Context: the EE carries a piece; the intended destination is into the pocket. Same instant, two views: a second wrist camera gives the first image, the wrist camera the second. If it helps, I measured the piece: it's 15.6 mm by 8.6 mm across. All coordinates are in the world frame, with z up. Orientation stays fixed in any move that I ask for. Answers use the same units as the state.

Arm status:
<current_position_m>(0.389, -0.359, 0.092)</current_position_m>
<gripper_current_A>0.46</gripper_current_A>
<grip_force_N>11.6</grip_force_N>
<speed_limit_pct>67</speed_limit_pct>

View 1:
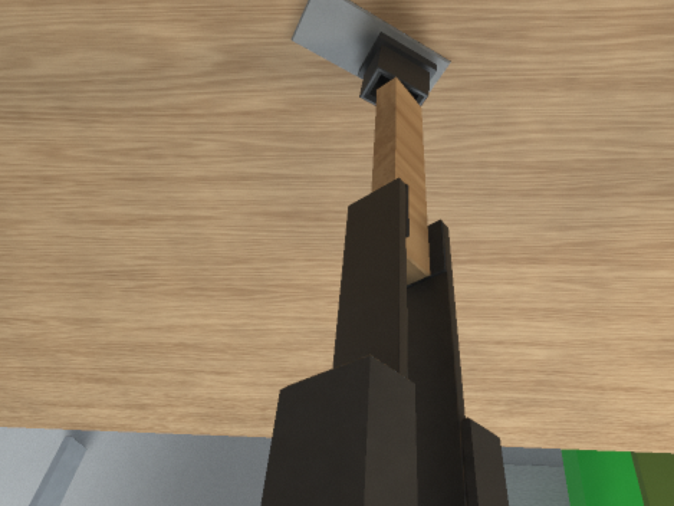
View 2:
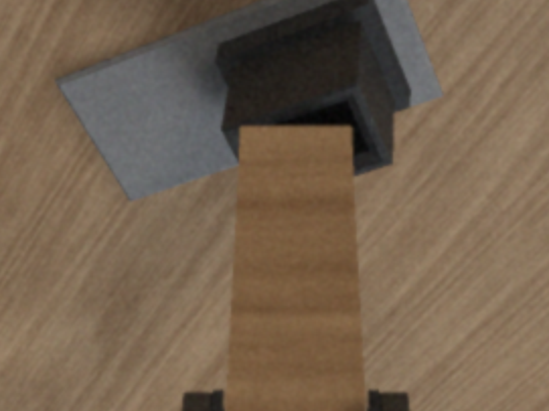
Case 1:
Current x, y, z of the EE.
(0.389, -0.359, 0.092)
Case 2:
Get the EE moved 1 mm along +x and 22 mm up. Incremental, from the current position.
(0.001, 0.000, 0.022)
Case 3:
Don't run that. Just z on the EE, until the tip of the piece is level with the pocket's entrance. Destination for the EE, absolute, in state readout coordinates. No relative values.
(0.389, -0.359, 0.085)
